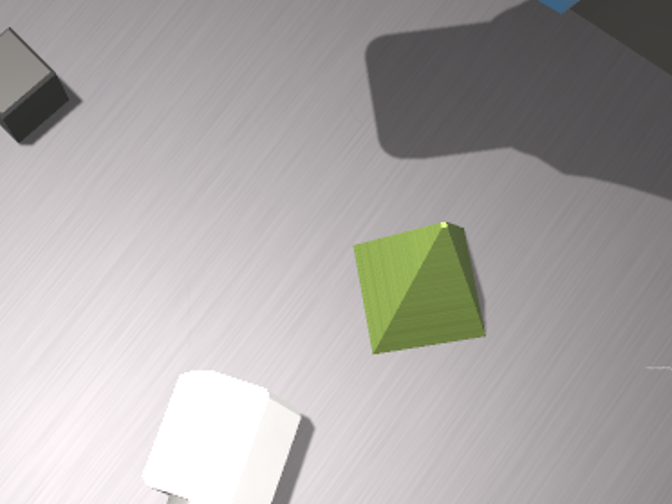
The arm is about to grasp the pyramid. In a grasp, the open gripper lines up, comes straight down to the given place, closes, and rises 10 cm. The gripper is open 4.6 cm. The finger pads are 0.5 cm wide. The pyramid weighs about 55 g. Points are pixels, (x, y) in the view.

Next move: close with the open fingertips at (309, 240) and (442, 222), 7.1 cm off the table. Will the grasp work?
No.
